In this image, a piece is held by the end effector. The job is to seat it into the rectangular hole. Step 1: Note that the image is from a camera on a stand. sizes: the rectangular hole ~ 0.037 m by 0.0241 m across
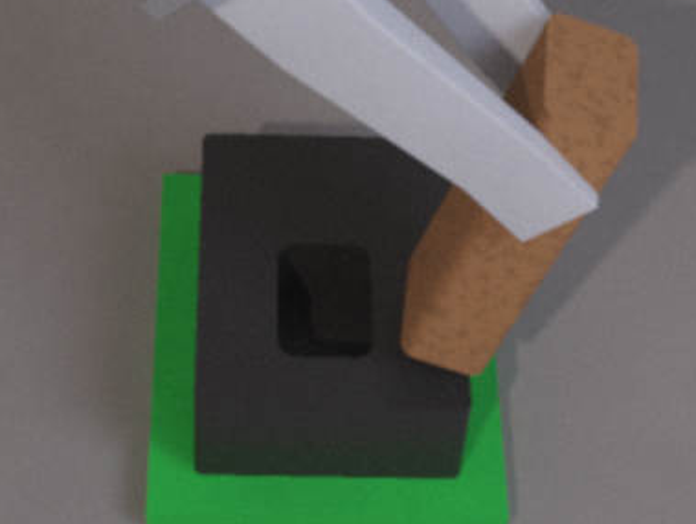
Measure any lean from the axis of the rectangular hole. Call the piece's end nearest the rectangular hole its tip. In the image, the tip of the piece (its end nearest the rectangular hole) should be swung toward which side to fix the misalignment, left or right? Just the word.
right

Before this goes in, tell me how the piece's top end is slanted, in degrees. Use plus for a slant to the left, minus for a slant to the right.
-16.3°

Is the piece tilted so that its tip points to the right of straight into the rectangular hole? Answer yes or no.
no

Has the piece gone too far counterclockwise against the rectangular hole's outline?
No

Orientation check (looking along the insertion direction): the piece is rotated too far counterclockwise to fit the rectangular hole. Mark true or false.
False

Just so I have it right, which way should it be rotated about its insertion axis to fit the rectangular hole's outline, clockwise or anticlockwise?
Anticlockwise

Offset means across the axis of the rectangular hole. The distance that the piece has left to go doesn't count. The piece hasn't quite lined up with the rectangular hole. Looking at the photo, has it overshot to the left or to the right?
It has overshot to the right.

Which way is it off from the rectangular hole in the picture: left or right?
Right

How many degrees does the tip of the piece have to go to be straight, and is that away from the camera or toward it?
2.8°, away from the camera

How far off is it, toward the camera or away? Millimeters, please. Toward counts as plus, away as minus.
+6.2 mm

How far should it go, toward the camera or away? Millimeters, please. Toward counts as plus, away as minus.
-6.2 mm
